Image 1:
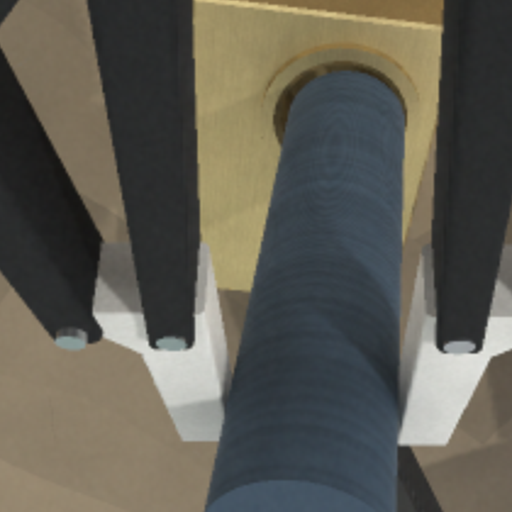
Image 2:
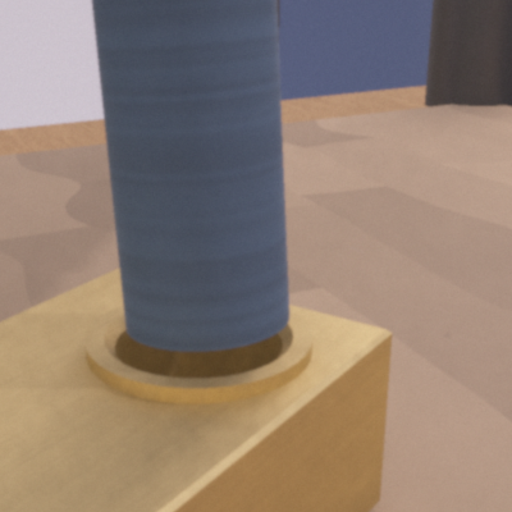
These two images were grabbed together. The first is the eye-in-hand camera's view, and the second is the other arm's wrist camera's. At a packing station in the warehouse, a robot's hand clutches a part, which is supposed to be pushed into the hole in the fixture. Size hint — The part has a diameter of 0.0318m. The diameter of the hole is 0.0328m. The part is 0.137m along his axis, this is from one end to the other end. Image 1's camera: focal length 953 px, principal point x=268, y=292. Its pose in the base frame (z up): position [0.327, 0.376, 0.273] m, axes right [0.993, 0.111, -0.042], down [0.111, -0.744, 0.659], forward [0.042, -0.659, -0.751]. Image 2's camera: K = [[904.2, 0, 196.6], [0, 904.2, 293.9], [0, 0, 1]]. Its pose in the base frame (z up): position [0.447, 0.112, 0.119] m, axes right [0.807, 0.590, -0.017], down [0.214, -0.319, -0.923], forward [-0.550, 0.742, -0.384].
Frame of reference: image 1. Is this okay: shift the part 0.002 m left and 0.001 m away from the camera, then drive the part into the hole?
No. Tilt the part's rear end 4 degrees right, pivoting on its leading end. Then make that move, and guide it straight in.
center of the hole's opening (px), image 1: x=340, y=121
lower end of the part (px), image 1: x=345, y=124
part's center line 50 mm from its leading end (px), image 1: x=333, y=232
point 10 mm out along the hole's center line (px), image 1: x=340, y=141
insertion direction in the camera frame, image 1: [0.04, -0.66, 0.75]
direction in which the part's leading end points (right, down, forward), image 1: [0.12, -0.63, 0.76]
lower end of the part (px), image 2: x=207, y=319
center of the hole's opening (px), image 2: x=198, y=334
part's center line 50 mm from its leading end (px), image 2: x=188, y=53
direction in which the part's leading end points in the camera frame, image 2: [0.07, 0.94, 0.32]
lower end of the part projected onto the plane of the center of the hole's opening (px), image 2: x=207, y=333
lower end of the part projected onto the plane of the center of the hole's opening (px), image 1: x=345, y=118
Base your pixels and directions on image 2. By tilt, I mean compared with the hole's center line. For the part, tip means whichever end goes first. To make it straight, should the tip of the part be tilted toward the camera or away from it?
The tip should be tilted 4° away from the camera.
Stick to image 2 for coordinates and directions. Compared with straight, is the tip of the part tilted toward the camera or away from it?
The tip is tilted 4° toward the camera.
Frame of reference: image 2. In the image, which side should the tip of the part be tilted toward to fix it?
Left
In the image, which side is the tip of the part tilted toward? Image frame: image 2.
Right
